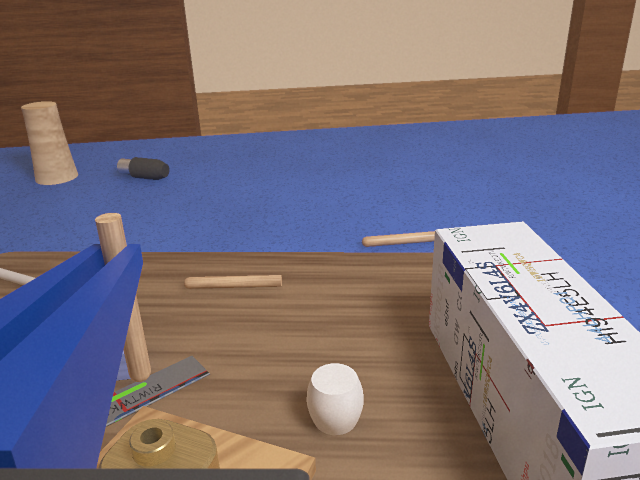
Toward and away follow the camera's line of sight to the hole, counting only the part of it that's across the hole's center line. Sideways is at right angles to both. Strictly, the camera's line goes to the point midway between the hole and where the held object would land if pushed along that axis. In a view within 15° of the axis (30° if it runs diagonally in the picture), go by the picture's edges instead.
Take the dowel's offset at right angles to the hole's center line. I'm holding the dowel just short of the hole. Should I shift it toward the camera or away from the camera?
I should shift it toward the camera.
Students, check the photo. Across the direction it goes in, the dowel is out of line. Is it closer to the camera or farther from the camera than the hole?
Farther
